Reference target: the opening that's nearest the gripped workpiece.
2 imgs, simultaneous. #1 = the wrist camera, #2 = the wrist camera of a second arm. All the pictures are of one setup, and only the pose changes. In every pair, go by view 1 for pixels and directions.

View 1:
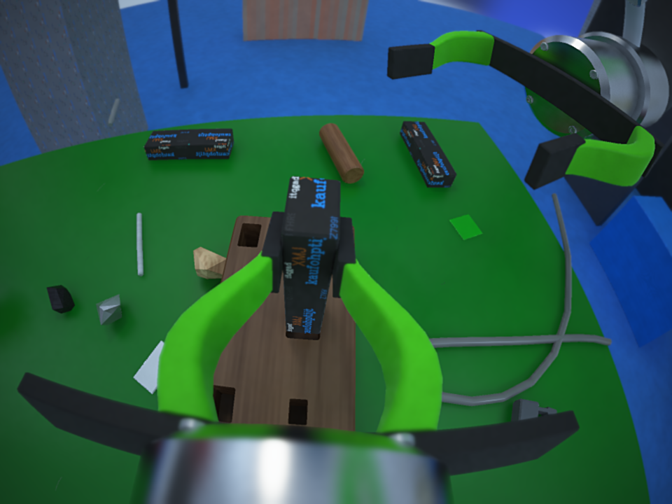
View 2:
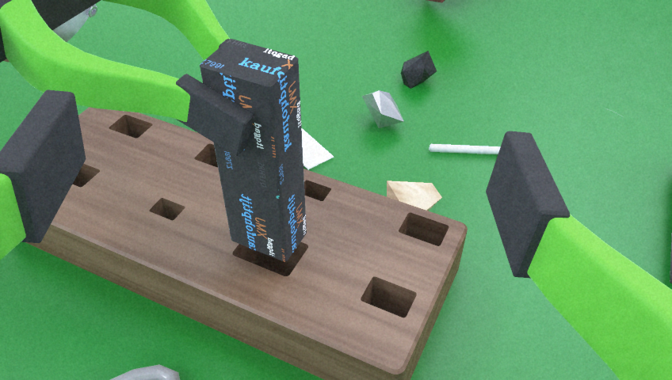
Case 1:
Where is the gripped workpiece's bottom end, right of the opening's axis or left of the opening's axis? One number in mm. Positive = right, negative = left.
0.0
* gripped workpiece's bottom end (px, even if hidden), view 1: [304, 310]

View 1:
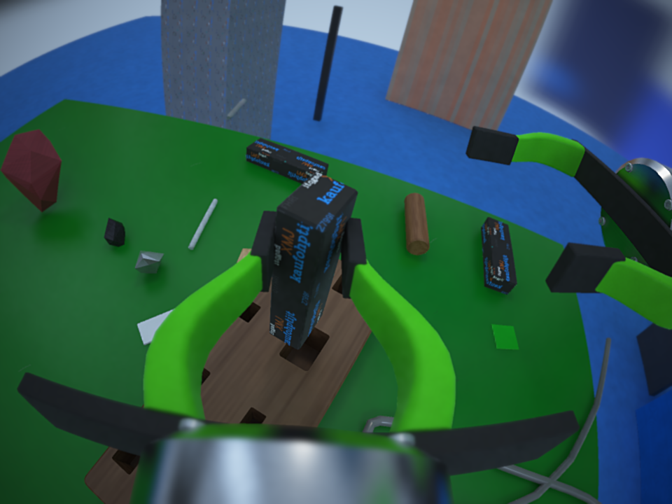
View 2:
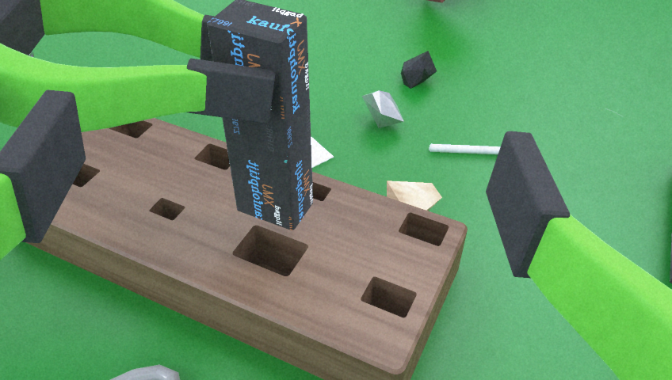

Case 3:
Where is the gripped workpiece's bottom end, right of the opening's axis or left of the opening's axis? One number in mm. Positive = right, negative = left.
-6.9
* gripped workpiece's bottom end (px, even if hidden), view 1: [296, 323]

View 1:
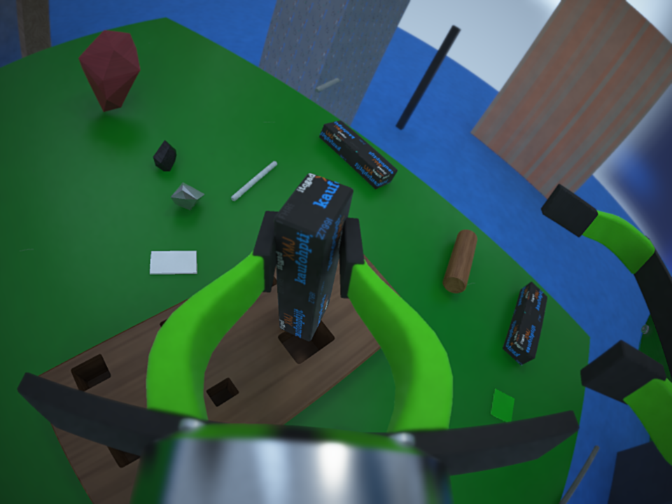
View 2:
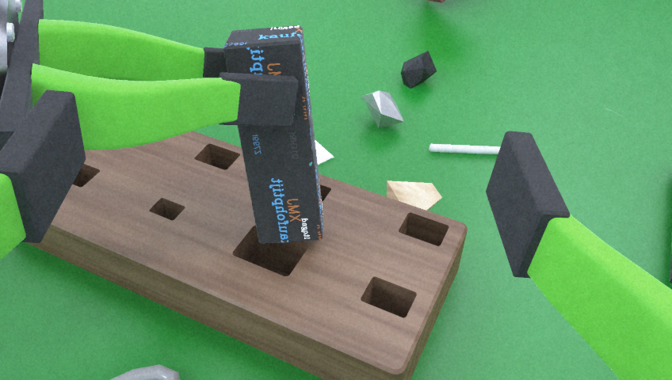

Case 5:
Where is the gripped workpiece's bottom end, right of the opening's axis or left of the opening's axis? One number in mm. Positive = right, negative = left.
-2.9
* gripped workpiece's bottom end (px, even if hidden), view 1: [304, 315]

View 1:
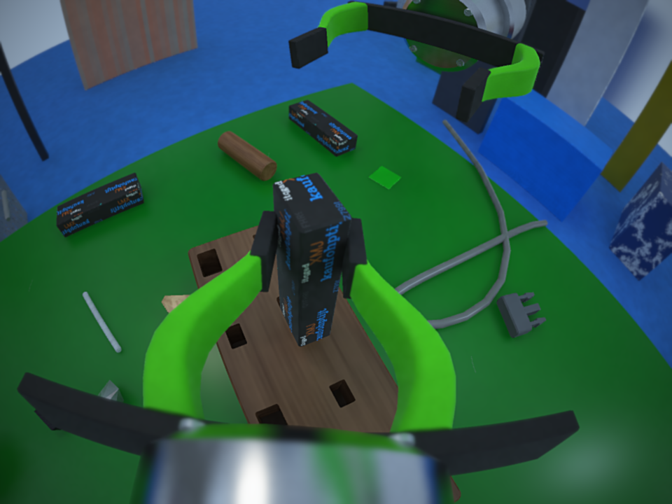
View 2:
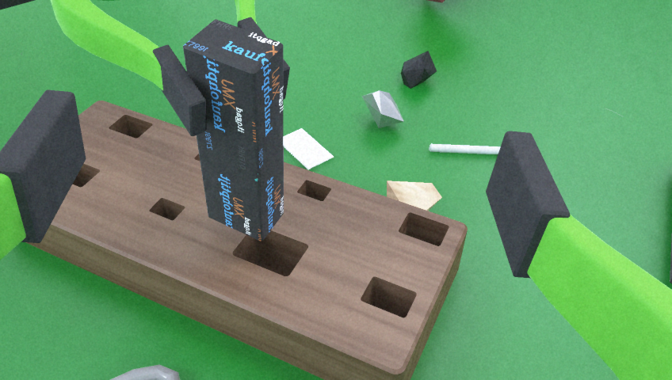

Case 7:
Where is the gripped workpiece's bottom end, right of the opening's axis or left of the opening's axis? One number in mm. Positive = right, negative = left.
3.1
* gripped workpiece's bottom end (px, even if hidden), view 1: [304, 321]

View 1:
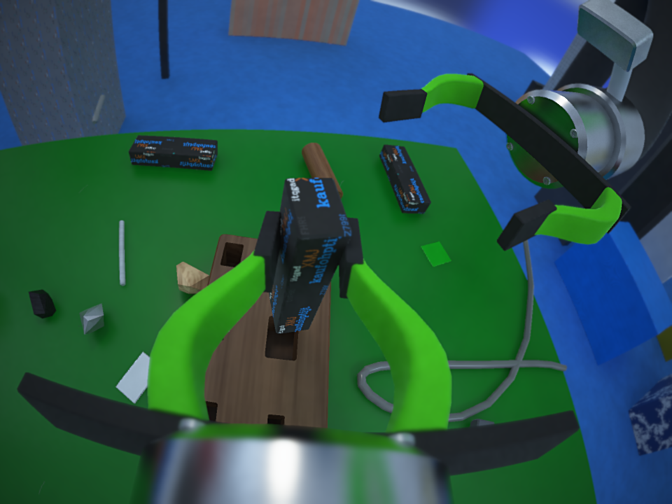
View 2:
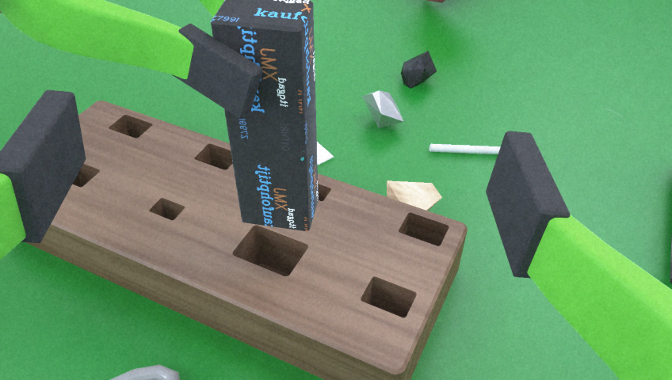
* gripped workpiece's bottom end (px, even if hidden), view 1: [288, 309]

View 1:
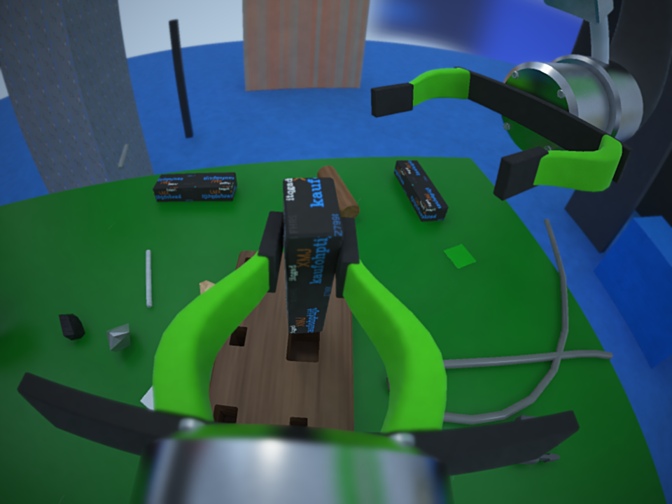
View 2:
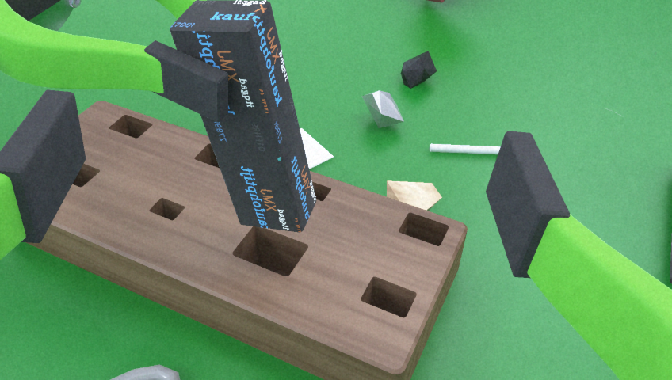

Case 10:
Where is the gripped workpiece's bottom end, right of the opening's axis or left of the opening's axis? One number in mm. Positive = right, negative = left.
0.1
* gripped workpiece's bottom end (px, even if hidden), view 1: [303, 310]
